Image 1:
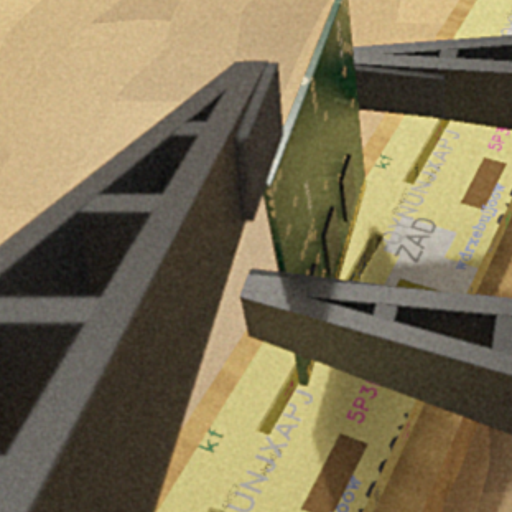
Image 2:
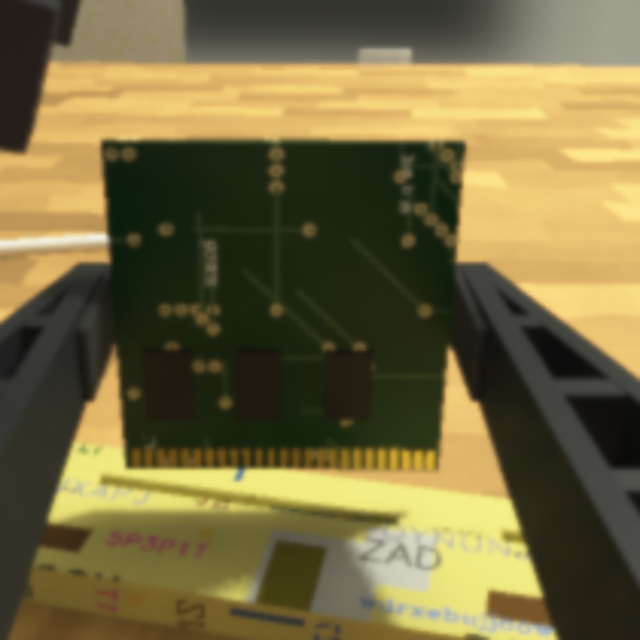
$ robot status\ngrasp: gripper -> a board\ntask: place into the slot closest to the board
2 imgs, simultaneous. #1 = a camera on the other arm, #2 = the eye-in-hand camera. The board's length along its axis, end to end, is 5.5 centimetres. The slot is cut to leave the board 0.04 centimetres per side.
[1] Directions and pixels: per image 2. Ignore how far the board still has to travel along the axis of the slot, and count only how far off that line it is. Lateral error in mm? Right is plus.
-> 6.7 mm
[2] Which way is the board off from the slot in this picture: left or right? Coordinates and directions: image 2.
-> right
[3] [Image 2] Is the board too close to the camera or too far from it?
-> Too close
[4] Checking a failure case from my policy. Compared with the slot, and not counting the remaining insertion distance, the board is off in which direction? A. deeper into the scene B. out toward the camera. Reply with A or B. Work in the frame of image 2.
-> B
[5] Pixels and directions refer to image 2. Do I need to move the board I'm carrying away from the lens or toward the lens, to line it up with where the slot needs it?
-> I need to move it away from the lens.
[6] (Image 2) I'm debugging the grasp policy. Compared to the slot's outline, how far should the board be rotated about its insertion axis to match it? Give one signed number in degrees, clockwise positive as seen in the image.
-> 13°
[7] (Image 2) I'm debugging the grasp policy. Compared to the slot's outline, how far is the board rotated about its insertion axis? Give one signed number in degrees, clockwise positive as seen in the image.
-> -13°
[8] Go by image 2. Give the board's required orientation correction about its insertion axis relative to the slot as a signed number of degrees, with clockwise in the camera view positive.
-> 13°
